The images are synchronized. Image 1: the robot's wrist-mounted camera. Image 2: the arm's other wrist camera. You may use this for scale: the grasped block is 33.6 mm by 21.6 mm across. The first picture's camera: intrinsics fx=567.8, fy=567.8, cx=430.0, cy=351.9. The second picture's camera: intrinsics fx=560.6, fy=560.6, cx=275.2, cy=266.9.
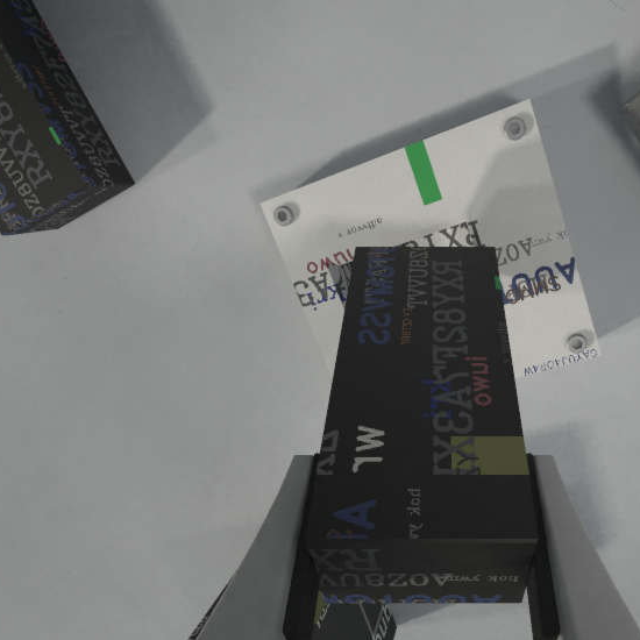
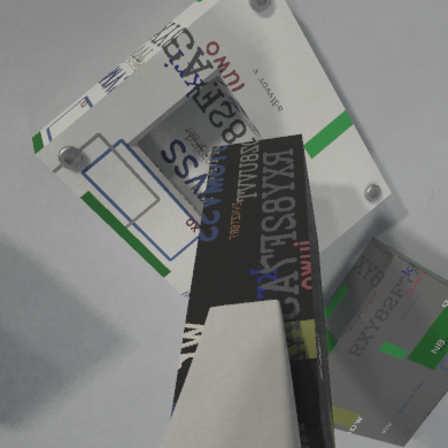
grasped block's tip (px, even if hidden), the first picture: [425, 281]
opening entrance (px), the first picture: [414, 291]
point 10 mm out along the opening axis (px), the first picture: [408, 299]
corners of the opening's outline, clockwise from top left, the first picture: [334, 267], [465, 222], [495, 316], [368, 354]
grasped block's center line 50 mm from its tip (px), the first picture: [423, 438]
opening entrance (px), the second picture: [223, 167]
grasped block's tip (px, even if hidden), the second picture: [268, 196]
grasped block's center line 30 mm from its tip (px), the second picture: [267, 278]
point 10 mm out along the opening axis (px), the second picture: [236, 179]
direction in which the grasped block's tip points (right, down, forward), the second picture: [0.00, -0.69, 0.73]
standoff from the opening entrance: 14.8 mm
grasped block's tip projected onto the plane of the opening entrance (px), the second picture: [248, 177]
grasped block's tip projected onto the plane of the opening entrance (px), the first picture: [433, 271]
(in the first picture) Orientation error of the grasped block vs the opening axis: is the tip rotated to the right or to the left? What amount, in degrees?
left, 7.7 deg
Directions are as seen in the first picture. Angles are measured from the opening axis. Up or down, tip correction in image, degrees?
Down 25.6°
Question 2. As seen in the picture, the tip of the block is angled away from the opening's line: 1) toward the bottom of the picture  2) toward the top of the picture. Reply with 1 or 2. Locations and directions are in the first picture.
2
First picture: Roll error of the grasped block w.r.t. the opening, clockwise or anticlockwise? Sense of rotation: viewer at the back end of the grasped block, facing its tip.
clockwise
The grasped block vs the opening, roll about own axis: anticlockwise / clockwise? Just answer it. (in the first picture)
clockwise
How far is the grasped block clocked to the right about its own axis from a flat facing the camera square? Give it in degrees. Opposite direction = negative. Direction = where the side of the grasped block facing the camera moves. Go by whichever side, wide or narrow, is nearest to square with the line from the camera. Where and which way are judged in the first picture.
-0.8
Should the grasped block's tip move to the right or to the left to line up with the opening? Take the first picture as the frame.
left
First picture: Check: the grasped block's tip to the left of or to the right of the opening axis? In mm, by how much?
right, 5.5 mm
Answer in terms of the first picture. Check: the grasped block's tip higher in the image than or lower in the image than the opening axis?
higher
